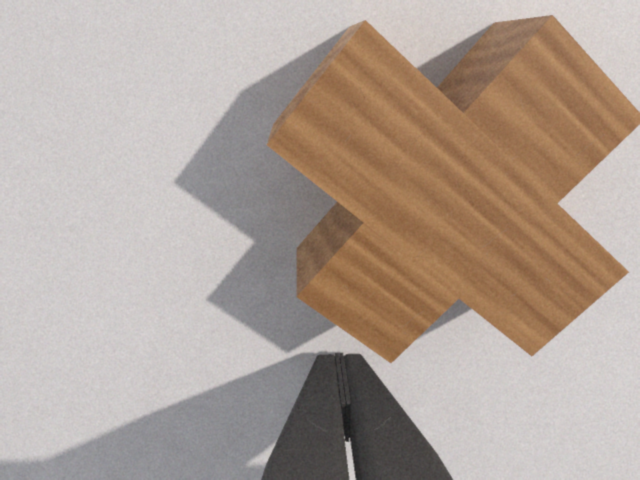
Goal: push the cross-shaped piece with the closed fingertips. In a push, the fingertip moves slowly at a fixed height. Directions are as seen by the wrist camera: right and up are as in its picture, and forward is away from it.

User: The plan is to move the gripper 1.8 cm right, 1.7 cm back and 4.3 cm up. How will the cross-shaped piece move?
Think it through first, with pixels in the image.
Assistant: The push goes from (338, 370) to (416, 211).
In the image, it goes mostly up.
The center of mass is at (442, 194). Projected to the push's height, it's at (431, 183).
The push's line passes through the center of mass.
Pushing up, through the center of mass, slides it with almost no turn.
Answer: It slides along with almost no turn.

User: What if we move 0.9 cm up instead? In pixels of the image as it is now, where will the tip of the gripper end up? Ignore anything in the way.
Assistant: (338, 338)
